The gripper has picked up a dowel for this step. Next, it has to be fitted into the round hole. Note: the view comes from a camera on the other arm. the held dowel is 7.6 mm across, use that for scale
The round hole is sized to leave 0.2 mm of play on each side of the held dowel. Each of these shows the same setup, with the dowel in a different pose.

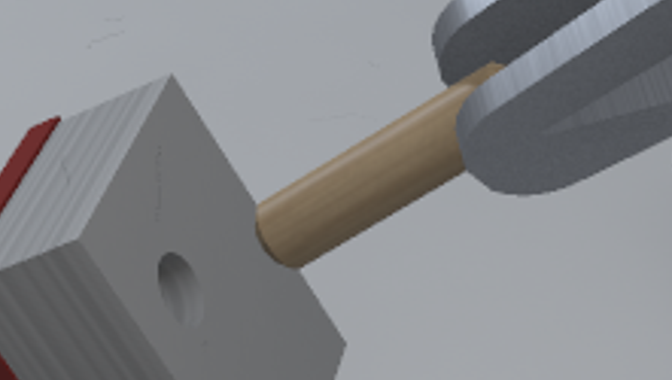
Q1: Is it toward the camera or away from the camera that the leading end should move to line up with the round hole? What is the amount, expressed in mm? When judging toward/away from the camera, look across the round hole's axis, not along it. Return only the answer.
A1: away, 1.0 mm
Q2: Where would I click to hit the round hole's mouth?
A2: (181, 290)
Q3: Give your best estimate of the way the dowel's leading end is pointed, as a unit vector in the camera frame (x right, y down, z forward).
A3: [-0.79, 0.49, 0.37]
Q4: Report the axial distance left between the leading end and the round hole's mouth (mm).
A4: 12.0 mm

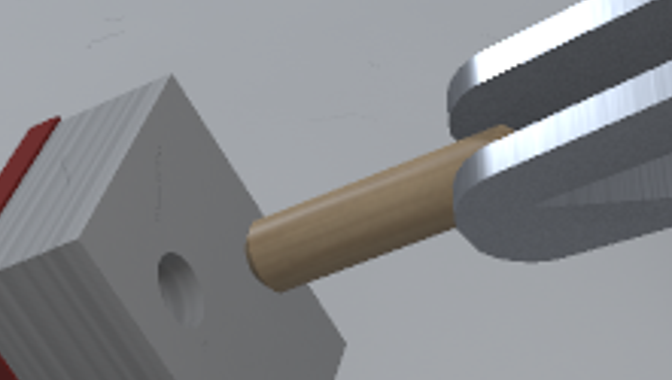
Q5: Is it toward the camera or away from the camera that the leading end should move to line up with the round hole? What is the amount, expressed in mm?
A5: 0.0 mm
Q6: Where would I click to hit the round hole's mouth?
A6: (181, 290)
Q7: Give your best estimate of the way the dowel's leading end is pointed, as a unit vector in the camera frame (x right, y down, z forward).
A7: [-0.84, 0.35, 0.41]
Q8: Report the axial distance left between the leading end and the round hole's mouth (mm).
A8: 9.6 mm

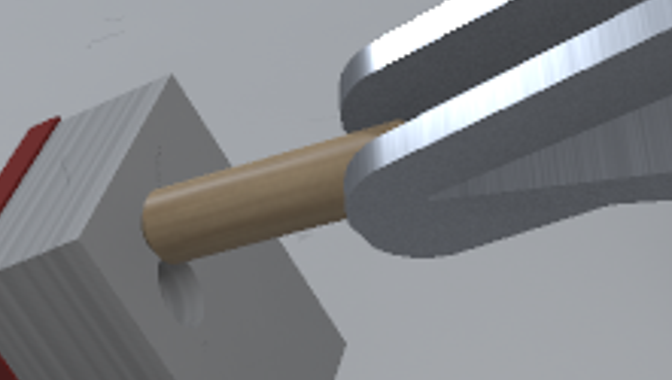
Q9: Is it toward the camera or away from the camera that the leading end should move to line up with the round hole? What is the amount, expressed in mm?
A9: away, 5.6 mm
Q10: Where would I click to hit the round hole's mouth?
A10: (181, 290)
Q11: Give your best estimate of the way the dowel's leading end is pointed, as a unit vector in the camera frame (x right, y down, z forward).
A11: [-0.84, 0.25, 0.49]
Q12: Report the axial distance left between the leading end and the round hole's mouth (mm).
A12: 3.1 mm

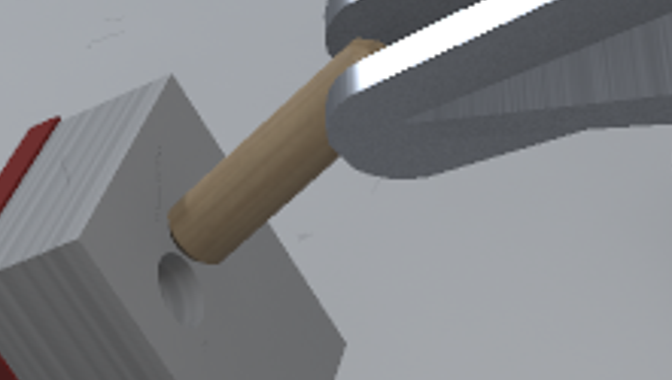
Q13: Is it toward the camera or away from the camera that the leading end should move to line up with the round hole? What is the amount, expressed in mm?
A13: toward, 3.4 mm
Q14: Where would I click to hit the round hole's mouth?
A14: (181, 290)
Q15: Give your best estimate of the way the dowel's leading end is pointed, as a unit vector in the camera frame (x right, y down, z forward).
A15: [-0.67, 0.61, 0.43]
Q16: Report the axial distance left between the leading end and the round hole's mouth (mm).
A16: 0.9 mm

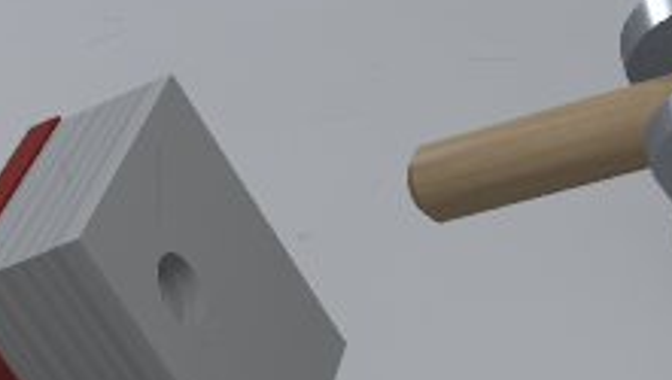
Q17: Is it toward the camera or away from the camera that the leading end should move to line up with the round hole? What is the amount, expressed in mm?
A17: away, 1.3 mm
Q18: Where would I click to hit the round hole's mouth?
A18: (181, 290)
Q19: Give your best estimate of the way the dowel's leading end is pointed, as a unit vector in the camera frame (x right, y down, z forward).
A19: [-0.84, 0.26, 0.48]
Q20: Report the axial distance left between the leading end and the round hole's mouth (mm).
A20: 29.1 mm

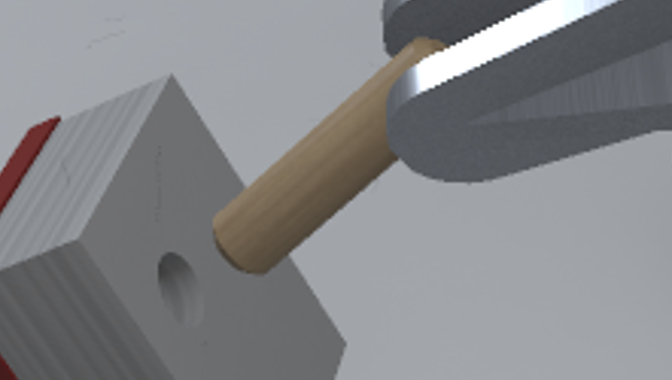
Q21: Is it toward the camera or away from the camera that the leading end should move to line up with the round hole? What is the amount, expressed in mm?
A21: away, 2.0 mm
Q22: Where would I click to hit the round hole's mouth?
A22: (181, 290)
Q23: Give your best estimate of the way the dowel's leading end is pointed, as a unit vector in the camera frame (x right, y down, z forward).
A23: [-0.70, 0.62, 0.36]
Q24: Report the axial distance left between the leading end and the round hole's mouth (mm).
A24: 8.2 mm

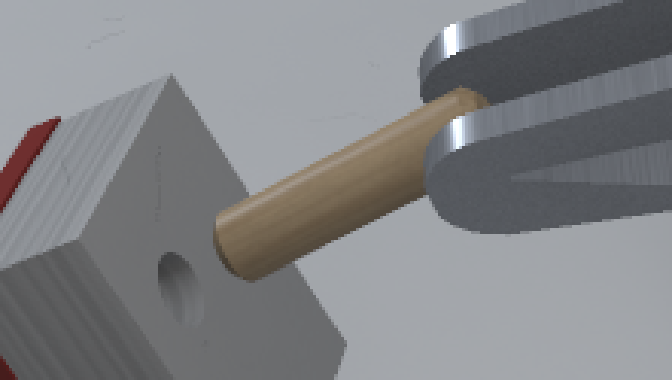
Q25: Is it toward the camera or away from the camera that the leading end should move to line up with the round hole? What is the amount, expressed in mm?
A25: away, 2.4 mm
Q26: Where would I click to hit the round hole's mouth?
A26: (181, 290)
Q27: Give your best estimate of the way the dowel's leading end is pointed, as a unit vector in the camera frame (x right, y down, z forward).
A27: [-0.84, 0.45, 0.31]
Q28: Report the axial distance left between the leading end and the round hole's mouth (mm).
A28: 7.8 mm

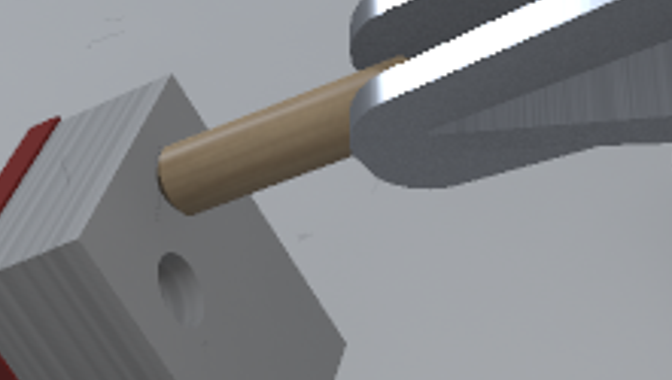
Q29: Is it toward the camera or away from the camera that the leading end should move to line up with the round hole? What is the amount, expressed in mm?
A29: toward, 4.3 mm
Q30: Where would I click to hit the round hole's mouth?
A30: (181, 290)
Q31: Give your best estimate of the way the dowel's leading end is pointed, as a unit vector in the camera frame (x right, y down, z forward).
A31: [-0.84, 0.33, 0.43]
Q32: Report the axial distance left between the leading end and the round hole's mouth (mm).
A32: 1.1 mm
